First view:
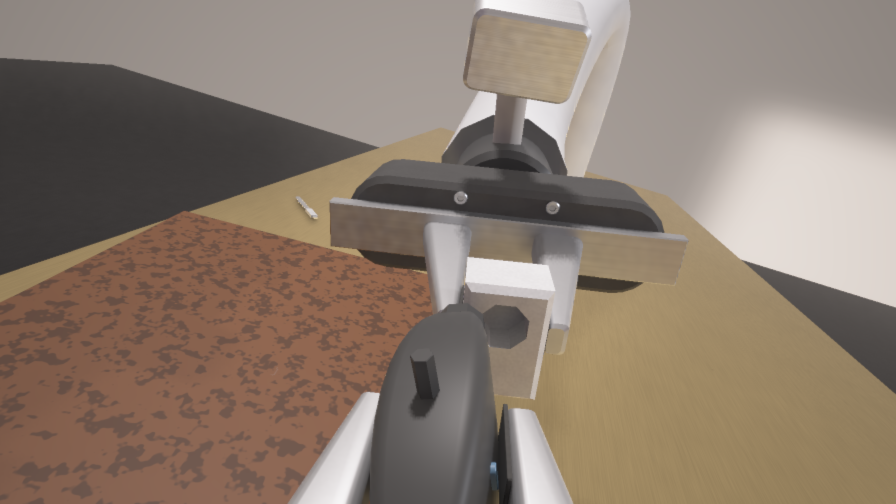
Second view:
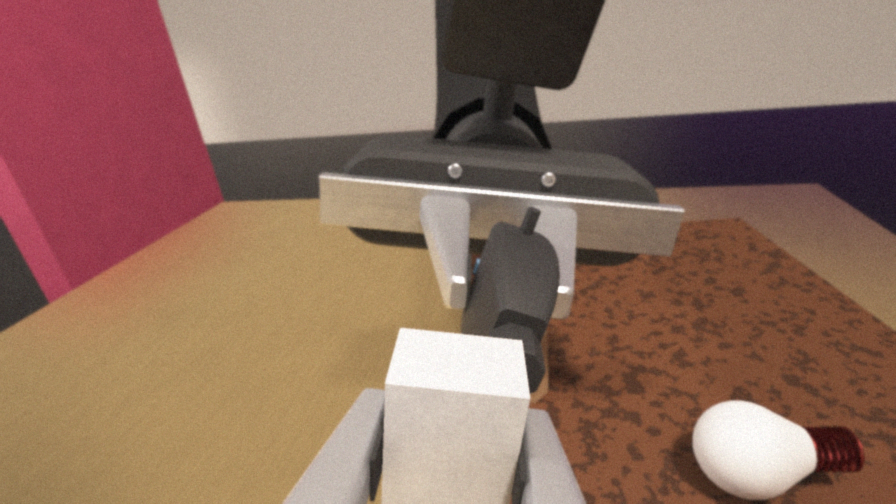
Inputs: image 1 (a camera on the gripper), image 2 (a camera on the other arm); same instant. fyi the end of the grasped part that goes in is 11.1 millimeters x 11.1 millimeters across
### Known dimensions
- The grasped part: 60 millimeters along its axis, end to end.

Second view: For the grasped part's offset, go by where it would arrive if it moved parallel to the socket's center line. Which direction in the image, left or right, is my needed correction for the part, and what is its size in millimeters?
Left, 10 mm
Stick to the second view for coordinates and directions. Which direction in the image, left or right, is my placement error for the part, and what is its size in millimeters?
Right, 10 mm
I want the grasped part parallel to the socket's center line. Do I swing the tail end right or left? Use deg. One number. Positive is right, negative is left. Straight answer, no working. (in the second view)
-1
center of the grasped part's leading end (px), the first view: (460, 322)
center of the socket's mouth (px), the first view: (503, 327)
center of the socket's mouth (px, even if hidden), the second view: (458, 376)
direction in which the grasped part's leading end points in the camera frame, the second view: [-0.08, 0.38, -0.92]
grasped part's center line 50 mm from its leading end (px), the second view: (505, 265)
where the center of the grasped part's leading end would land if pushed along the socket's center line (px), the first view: (461, 320)
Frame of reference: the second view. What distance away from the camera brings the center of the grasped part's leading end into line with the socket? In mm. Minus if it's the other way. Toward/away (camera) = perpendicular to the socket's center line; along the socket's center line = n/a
-1
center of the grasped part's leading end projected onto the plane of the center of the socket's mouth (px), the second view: (513, 378)
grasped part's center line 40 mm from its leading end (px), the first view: (441, 460)
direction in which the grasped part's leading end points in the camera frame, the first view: [0.10, -0.42, 0.90]
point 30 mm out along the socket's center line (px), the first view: (508, 416)
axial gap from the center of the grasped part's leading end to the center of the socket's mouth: 1 mm
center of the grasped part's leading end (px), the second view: (513, 374)
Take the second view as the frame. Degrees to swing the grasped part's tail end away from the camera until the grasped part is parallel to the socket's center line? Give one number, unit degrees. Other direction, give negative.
-2
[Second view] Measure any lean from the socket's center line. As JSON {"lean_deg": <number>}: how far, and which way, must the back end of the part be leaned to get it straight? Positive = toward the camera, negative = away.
{"lean_deg": 2}
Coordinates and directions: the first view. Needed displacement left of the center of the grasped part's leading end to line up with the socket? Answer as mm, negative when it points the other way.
-10
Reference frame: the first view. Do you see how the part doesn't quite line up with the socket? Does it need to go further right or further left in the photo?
It needs to go further right.
